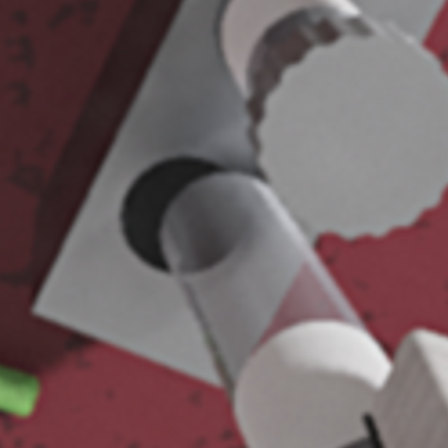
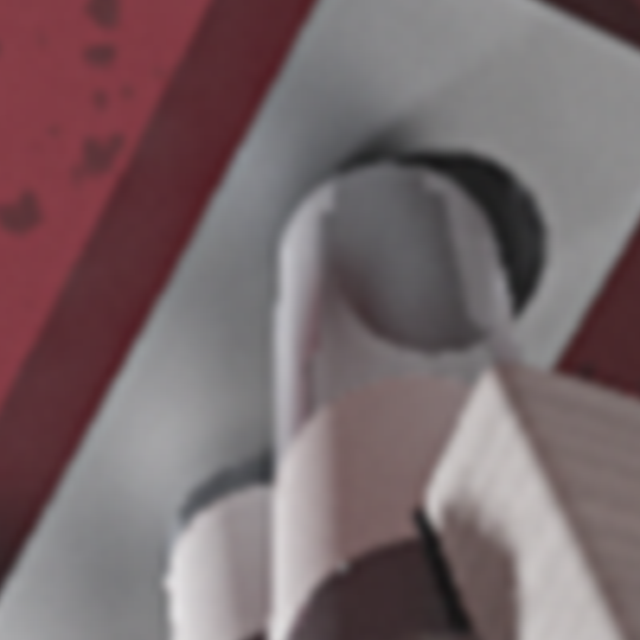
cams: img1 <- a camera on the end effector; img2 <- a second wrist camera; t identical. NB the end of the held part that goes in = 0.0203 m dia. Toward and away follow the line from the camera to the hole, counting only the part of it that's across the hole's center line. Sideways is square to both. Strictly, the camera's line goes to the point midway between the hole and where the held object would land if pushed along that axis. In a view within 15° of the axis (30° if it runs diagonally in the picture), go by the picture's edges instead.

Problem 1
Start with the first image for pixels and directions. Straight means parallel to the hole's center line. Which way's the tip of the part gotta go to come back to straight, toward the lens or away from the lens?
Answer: Away
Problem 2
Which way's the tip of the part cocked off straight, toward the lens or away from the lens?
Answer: Toward
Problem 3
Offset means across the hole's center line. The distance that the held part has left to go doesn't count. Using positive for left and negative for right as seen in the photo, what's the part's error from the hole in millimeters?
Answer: -5.4 mm
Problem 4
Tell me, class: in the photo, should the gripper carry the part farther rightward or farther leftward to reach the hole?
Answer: It should carry it farther leftward.
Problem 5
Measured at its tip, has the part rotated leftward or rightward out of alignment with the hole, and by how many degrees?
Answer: Leftward, 4.7°
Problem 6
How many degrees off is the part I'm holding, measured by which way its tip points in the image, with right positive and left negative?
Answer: -4.7°
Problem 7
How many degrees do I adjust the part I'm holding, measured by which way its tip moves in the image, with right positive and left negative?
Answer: 4.7°
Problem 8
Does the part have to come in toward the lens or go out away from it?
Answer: in
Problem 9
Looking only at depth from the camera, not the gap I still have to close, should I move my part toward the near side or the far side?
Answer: Toward the near side.
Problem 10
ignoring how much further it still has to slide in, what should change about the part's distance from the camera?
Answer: make it closer
